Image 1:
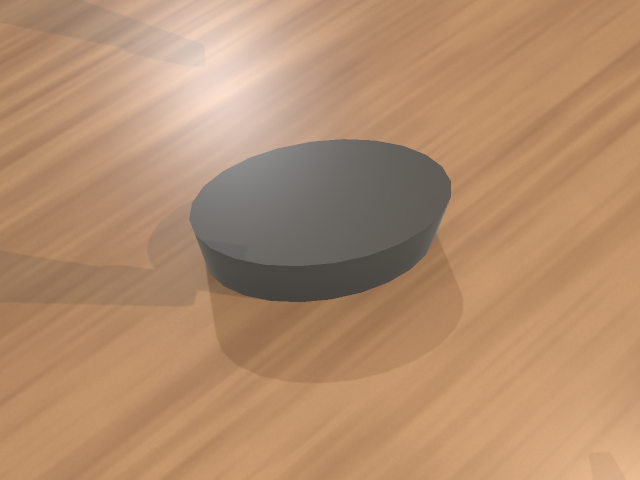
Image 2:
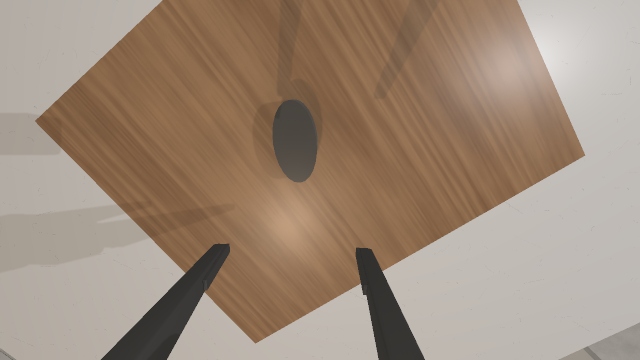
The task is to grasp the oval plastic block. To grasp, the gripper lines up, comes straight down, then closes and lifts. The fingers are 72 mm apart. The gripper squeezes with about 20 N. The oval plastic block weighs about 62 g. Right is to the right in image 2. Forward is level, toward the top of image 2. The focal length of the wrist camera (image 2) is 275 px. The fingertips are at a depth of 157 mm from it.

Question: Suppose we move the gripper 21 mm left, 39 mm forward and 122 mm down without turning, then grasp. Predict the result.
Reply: It's held firmly, and lifts cleanly.
